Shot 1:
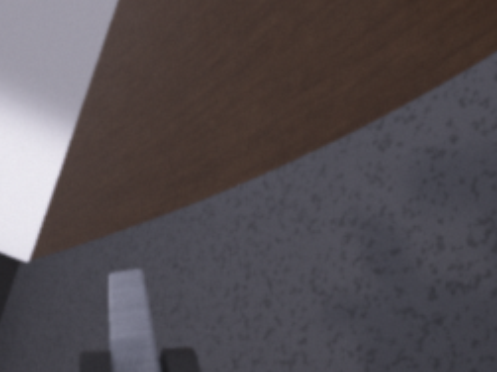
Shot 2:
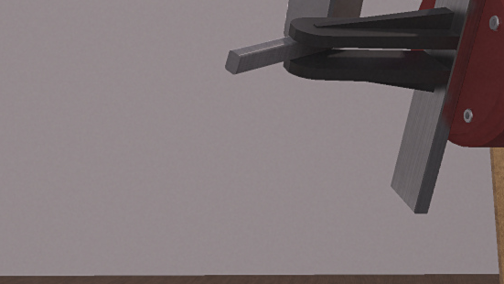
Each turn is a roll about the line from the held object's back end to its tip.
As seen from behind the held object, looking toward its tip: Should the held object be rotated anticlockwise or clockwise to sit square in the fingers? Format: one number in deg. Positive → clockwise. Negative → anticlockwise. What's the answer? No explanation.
9.5
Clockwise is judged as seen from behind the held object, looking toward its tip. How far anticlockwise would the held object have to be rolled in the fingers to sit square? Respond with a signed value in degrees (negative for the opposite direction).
-9.5
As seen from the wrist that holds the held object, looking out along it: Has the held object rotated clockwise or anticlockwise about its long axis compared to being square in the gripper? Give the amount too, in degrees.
9.5° anticlockwise
